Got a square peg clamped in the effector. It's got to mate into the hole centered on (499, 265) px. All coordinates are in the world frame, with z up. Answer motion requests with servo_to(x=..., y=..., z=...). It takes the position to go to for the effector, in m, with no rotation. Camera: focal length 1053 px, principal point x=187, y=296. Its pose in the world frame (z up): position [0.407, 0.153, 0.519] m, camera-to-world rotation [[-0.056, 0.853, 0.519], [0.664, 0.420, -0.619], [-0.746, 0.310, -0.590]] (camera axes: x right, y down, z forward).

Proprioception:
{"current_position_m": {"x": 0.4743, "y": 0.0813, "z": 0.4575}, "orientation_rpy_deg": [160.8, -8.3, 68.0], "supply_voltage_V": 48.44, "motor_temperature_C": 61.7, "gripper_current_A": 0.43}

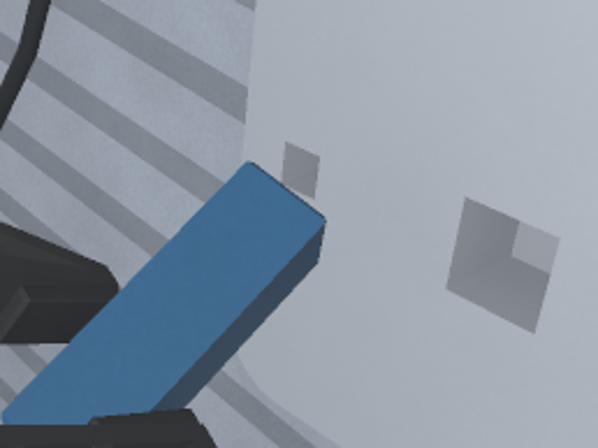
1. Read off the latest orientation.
[160.8, -8.3, 68.0]
